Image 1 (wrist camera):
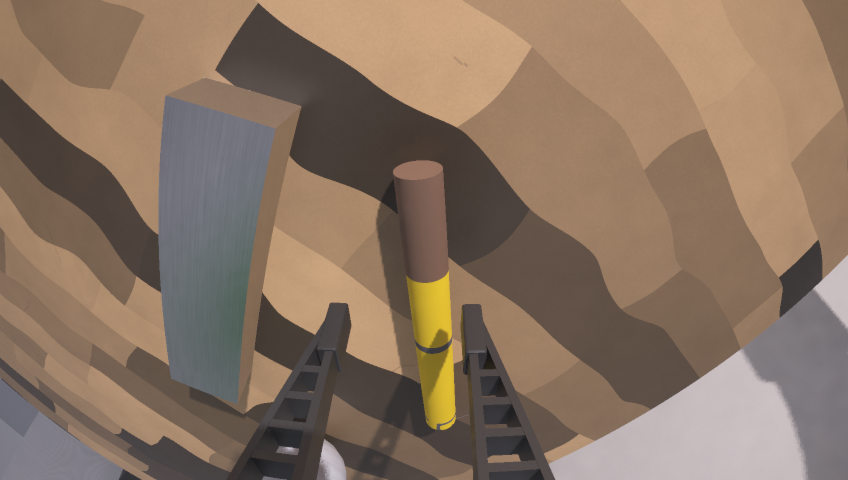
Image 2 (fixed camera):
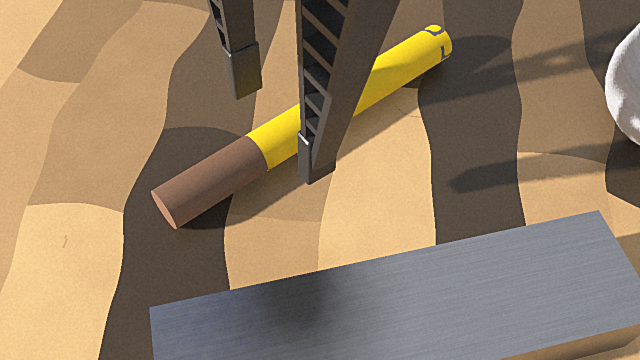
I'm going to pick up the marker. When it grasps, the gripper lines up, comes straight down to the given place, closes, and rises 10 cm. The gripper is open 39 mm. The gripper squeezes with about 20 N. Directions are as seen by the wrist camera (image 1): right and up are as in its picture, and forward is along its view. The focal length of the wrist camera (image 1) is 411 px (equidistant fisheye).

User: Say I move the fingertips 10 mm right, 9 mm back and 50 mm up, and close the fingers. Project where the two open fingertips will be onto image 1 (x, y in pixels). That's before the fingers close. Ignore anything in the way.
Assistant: [374, 169] and [493, 169]

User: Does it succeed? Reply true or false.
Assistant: true
